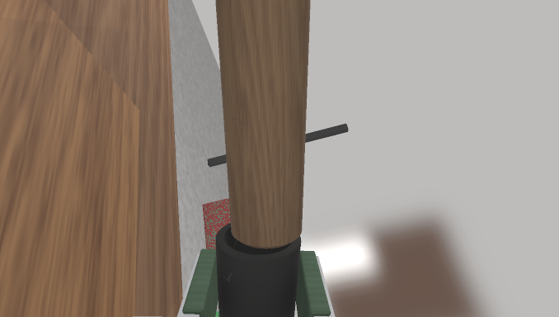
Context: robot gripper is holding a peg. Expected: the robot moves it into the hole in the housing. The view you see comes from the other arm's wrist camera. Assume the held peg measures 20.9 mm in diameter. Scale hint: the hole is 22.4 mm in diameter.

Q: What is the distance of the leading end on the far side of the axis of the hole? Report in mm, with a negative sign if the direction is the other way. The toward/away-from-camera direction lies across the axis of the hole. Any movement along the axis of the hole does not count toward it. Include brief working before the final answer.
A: Leading end at (266, 232), hole at (258, 235)
Gap along the axis ≈ 4.3 mm
Pushed straight in, it lands at (266, 245)
Its miss has a component of 9.5 px closer to the camera
Scale that way ≈ 1.61 px/mm
Offset = 9.5 / 1.61 = 5.9 mm
Answer: -5.9

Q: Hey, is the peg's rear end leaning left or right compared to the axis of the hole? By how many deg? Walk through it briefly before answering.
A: Leading end at (266, 232)
50 mm back along its center line: (263, 40)
If it were straight, that would be at (273, 40)
The difference has a component of 9.6 px left
At about 4.33 px/mm, that's 9.6 / 4.33 = 2.2 mm
Its rear end leans asin(2.2 / 50) = 3° that way, so its leading end points right
Answer: left, 3°

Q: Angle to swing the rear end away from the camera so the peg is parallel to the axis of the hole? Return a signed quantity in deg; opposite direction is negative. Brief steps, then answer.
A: If it were straight, the peg would be seen about 61° from end-on
It's seen about 62° from end-on
Its rear end leans 62 - 61 = 1° farther from the camera, so its leading end points closer to the camera
Answer: -1
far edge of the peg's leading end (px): (266, 220)
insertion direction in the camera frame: [-0.03, 0.92, 0.38]
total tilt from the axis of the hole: 3°
